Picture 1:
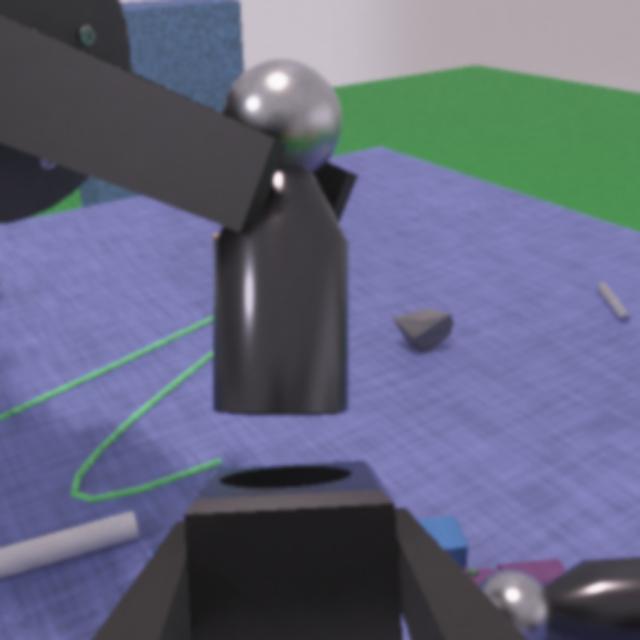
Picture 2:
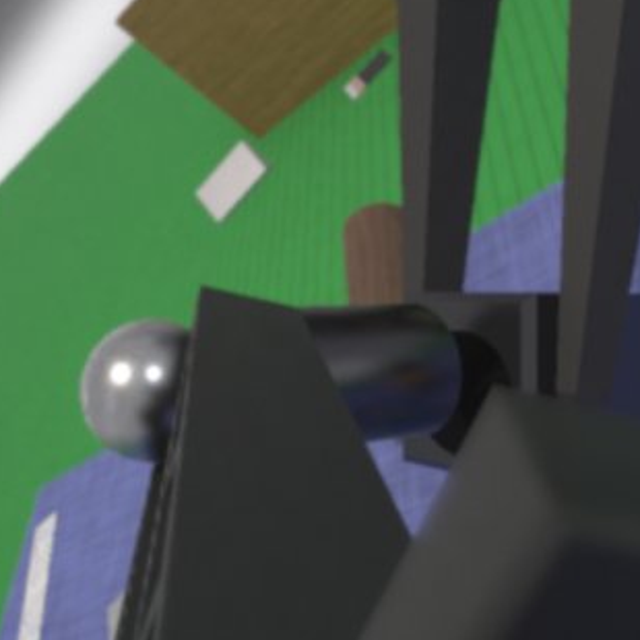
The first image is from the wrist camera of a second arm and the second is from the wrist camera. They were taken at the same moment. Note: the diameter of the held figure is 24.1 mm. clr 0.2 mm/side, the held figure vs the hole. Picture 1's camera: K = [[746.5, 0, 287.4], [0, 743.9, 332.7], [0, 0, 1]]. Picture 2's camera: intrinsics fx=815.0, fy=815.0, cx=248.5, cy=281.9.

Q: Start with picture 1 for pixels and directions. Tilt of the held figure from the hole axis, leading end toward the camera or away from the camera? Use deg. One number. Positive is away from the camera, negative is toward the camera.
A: -1.0
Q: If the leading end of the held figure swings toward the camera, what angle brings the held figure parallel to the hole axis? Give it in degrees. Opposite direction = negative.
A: -1.0
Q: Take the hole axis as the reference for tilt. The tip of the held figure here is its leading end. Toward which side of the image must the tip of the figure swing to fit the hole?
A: Right
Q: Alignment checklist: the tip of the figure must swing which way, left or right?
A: right
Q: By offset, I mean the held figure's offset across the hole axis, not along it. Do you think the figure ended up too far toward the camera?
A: Yes
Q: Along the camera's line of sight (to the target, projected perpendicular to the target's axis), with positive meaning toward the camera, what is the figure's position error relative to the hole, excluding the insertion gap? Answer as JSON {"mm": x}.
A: {"mm": 5.4}
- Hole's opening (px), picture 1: (285, 476)
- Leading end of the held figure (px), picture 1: (280, 411)
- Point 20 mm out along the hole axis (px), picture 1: (279, 367)
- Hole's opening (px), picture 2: (460, 393)
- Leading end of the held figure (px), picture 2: (415, 368)
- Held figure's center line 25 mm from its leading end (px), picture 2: (302, 378)
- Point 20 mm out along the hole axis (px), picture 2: (383, 401)
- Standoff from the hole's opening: 12.3 mm
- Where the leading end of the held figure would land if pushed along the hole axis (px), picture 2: (461, 365)
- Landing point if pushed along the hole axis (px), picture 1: (284, 481)
